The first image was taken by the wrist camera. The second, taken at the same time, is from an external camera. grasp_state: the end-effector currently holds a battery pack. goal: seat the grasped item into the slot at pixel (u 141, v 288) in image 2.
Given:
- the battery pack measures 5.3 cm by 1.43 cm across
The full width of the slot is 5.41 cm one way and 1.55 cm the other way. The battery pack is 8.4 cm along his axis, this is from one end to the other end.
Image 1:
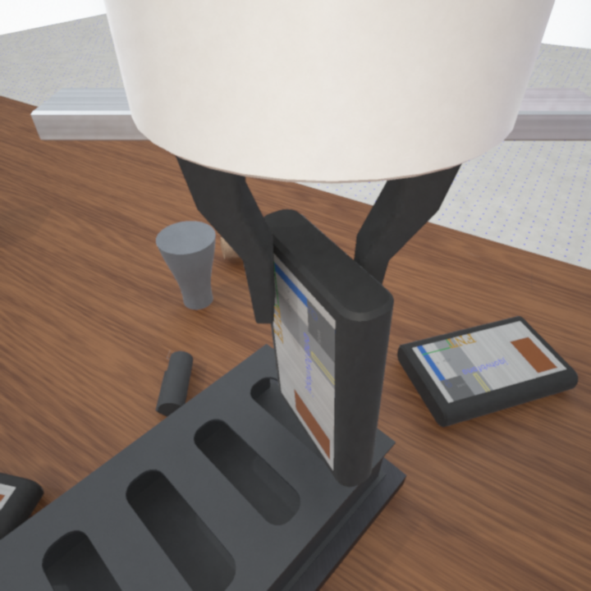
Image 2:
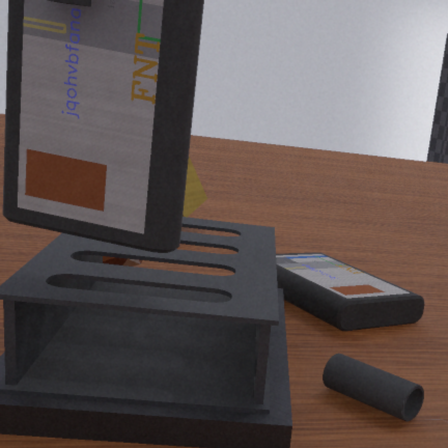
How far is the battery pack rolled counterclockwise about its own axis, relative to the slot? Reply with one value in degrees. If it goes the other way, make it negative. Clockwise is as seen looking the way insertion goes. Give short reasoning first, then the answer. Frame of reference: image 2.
Across its lower end, its midline runs from (12, 217) to (171, 251)
Matched to the slot, that would run from (1, 221) to (178, 247)
So it's rolled about 17° clockwise
=> -17
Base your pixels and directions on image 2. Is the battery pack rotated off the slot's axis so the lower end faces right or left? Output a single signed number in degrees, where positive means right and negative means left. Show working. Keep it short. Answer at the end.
Lower end at (91, 234)
50 mm back along its center line: (102, 56)
If it were straight, that would be at (93, 54)
The difference has a component of 8.8 px right
At about 3.88 px/mm, that's 8.8 / 3.88 = 2.3 mm
Its upper end leans asin(2.3 / 50) = 3° that way, so its lower end points left
=> -3
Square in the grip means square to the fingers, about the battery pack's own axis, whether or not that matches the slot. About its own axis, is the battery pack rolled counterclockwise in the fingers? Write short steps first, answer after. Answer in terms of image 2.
Across its lower end, its midline runs from (12, 217) to (171, 251)
Square in the fingers, that would run from (45, 215) to (143, 255)
So it's rolled about 29° counterclockwise
=> Yes
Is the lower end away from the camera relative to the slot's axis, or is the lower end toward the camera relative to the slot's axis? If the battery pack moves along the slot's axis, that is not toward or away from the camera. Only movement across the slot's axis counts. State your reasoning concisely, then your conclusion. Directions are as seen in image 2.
Image 2: lower end at (91, 234), slot at (141, 288)
Image 1: lower end at (321, 426), slot at (298, 417)
Let g be the gap along the axis, d the offset away from image 2's camera, and s the offset to the right in image 2
s ≈ -14.6 mm
In image 2 it looks 14.8 mm out along the axis: 0.96 g + 0.28 d + 0.01 s = 14.8
In image 1 it looks -3.5 mm out along the axis: 0.54 g - 0.7 d + 0.47 s = -3.5
Solving: g = 13.9 mm, d = 5.9 mm
=> Away
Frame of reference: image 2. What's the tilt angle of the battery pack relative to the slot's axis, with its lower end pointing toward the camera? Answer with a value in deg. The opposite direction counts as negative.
1
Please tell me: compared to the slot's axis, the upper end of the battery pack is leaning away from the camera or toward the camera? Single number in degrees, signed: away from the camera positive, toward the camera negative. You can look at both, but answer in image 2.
1
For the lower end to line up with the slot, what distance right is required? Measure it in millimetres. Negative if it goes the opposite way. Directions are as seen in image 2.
14.6
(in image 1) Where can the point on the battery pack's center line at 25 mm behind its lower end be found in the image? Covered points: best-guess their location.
(320, 388)
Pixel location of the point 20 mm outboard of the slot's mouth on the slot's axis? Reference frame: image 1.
(299, 389)
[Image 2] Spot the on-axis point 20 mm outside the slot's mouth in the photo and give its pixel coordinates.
(143, 222)
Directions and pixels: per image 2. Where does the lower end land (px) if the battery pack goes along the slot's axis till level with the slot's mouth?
(90, 279)
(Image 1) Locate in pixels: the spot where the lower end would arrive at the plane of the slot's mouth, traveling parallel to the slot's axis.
(320, 445)
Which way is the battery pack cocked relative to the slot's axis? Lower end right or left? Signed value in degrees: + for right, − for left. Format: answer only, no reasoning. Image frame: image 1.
3
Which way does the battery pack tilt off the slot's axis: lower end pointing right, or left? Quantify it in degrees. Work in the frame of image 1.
3° right
